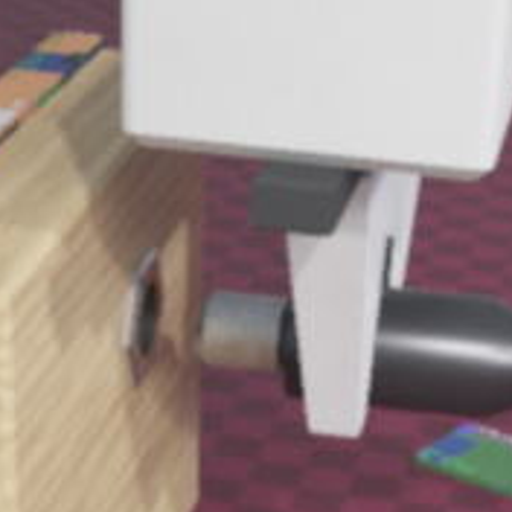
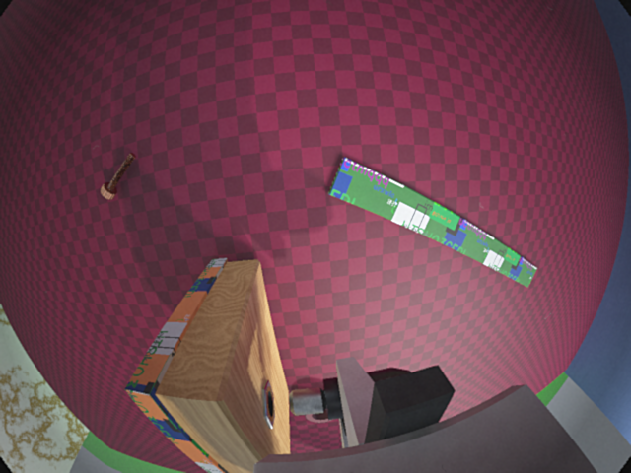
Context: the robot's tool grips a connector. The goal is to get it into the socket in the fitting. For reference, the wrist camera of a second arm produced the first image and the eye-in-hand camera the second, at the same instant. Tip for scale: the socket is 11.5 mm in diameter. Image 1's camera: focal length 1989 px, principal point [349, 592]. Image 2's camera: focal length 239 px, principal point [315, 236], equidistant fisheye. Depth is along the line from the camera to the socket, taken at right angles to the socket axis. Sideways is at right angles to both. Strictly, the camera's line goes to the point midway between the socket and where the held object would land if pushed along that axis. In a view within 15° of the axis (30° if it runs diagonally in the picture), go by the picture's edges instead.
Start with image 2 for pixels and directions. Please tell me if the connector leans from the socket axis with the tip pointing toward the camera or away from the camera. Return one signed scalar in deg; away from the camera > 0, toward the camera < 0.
0
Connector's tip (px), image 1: [200, 326]
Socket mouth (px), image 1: [148, 319]
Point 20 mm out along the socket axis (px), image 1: [281, 335]
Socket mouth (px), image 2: [270, 404]
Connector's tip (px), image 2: [290, 402]
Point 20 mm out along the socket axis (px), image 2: [320, 400]
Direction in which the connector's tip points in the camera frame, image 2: [-0.99, 0.10, -0.06]
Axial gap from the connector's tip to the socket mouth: 8 mm
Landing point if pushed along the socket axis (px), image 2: [270, 403]
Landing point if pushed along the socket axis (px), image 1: [148, 320]
